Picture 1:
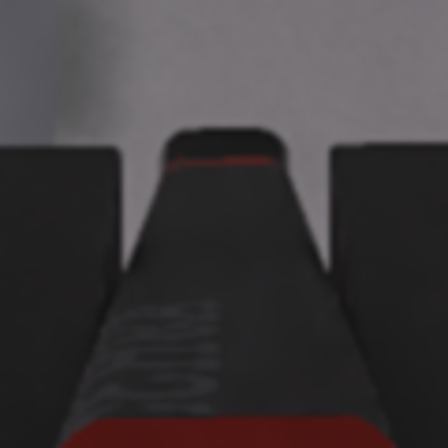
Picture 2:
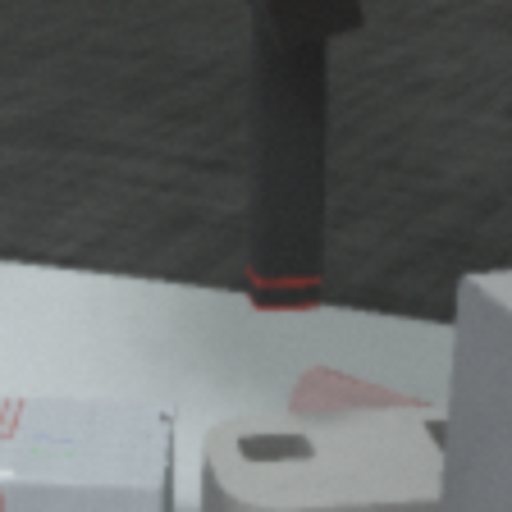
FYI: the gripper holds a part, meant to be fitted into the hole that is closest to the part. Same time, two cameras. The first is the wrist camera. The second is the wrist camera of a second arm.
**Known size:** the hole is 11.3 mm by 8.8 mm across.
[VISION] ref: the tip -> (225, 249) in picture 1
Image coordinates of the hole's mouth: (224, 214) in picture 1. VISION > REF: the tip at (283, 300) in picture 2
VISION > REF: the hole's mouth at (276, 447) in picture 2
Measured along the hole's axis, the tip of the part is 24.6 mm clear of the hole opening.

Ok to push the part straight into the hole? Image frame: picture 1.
Yes. It's lined up and straight, so push it straight in.
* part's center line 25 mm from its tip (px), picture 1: (225, 312)
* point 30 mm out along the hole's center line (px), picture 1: (225, 267)
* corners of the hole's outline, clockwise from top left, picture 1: (158, 128), (289, 126), (291, 302), (157, 304)
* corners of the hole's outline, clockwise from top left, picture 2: (234, 436), (304, 432), (318, 458), (246, 462)
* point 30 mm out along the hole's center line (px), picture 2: (282, 267)
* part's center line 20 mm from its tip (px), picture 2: (286, 173)
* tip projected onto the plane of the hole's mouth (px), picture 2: (278, 447)
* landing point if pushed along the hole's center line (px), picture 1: (224, 209)
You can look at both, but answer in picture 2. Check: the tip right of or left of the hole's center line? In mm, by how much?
0.3 mm right
